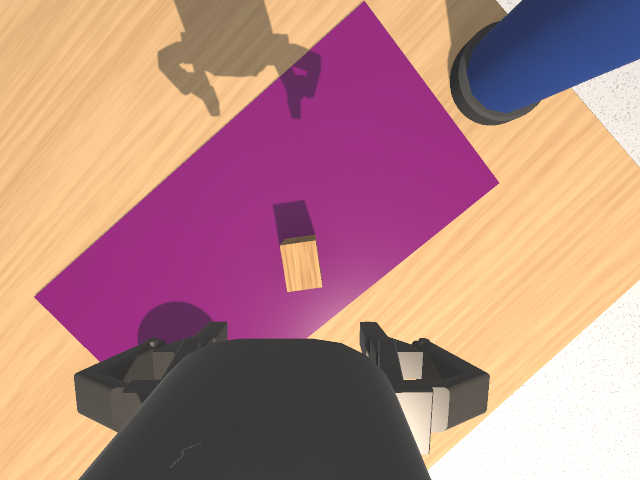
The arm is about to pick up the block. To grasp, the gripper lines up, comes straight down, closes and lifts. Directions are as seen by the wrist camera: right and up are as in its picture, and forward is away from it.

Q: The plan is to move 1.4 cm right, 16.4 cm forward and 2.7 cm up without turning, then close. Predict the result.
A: A finger hits the block on the way in.
